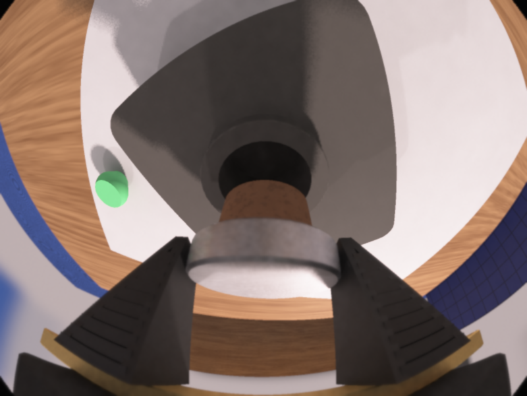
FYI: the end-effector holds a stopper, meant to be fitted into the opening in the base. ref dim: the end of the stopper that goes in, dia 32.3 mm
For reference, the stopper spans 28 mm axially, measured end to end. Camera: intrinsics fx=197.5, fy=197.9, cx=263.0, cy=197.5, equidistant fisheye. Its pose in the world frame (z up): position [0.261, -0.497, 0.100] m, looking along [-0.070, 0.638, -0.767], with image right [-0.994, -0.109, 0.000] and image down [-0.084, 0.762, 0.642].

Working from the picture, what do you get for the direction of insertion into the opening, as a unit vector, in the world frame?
[0.00, 0.00, -1.00]

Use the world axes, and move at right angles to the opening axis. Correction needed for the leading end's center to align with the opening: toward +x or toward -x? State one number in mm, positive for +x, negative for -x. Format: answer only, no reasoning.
1

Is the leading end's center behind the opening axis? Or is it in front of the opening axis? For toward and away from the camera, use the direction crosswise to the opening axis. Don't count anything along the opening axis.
Behind

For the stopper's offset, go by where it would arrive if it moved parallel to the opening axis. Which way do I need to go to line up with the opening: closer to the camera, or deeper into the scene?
Closer to the camera.

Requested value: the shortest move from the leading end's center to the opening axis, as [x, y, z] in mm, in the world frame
[1.3, -8.5, 0.0]

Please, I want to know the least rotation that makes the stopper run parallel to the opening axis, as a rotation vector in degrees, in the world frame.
[12, -1, 0]

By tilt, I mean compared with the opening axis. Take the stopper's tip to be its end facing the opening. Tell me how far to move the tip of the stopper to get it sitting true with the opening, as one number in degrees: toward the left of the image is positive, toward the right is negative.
2.5°

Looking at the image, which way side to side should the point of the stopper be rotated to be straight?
Left

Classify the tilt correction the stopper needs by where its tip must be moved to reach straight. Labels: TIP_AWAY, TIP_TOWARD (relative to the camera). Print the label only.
TIP_AWAY

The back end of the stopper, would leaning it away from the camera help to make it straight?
No
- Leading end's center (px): [266, 208]
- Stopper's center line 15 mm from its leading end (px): [264, 246]
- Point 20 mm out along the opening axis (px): [265, 228]
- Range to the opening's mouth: 6.9 cm
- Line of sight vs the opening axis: 36.1 deg
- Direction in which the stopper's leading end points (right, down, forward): [0.04, -0.78, 0.62]
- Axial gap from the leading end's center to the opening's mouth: 3 mm
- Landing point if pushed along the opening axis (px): [265, 203]
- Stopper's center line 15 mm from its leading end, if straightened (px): [266, 242]
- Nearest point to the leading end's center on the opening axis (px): [265, 190]
